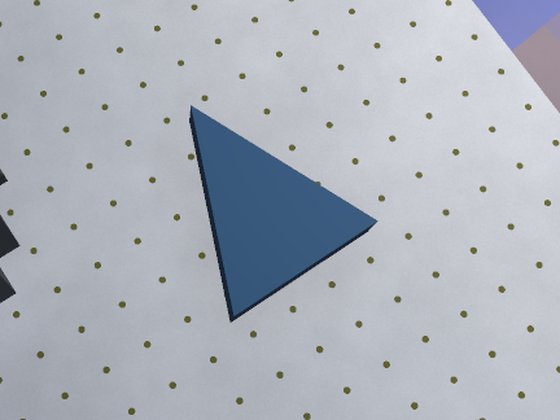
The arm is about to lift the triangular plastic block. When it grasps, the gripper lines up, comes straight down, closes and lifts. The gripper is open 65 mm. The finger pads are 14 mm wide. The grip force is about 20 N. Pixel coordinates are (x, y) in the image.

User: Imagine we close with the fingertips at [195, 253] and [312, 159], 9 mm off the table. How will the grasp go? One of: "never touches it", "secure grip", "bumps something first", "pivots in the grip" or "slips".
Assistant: secure grip
